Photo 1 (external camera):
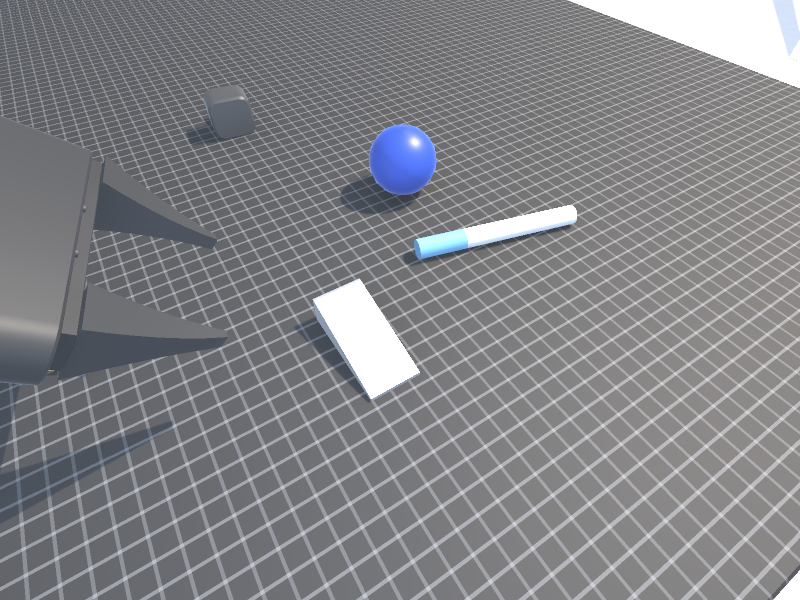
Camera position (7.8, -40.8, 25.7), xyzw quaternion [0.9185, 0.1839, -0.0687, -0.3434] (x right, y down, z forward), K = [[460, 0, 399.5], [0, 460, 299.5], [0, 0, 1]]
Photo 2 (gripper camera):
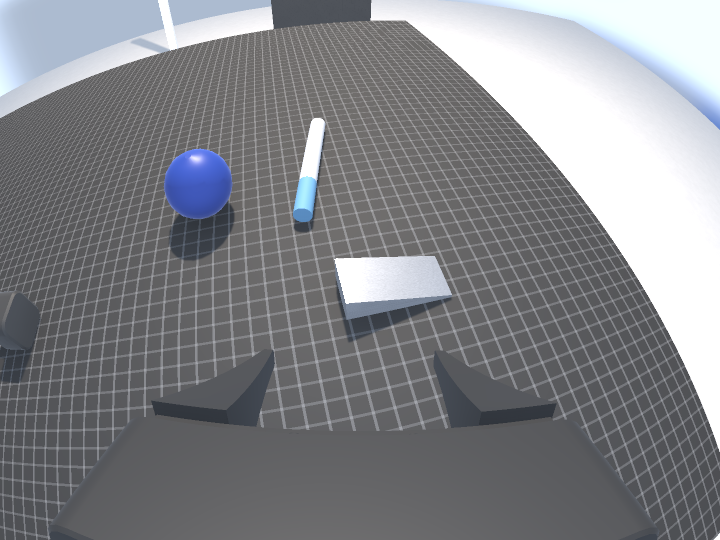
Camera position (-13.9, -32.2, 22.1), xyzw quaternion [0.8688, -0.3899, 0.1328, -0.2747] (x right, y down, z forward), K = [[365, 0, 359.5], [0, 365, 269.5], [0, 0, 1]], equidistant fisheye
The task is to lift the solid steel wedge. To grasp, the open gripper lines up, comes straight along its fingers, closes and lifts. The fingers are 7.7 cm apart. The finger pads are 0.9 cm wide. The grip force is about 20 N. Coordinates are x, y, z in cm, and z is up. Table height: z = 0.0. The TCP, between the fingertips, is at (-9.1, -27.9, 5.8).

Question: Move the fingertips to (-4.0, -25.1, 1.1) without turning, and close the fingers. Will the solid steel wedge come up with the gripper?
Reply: No.

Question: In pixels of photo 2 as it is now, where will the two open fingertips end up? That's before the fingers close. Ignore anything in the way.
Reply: (314, 304) and (430, 304)

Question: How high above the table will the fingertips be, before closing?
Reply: 1.1 cm

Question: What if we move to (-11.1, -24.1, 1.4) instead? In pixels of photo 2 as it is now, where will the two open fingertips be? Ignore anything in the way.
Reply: (224, 365) and (348, 370)

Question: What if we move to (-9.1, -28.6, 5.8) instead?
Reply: (283, 365) and (444, 365)

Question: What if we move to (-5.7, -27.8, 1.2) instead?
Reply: (326, 346) and (448, 346)

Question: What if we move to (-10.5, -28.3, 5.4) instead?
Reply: (260, 384) and (421, 386)
